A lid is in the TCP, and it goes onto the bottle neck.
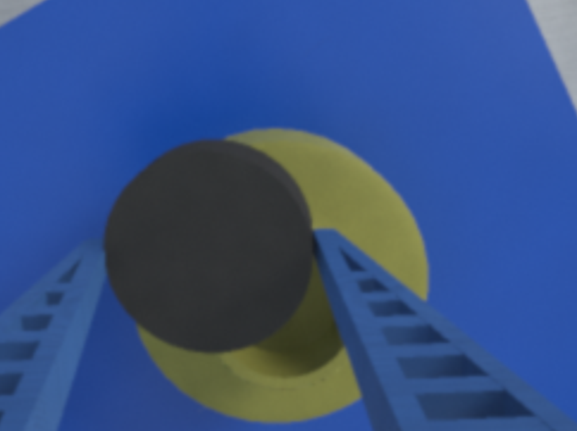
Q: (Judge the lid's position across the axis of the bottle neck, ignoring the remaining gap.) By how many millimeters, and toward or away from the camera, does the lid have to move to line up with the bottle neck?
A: 24 mm away from the camera.
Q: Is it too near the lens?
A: Yes
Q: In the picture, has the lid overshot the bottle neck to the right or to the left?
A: It has overshot to the left.
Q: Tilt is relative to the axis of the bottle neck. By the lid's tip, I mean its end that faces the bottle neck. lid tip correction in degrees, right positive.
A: -8
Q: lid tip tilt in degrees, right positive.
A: 8
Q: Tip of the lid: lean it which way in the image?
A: Left
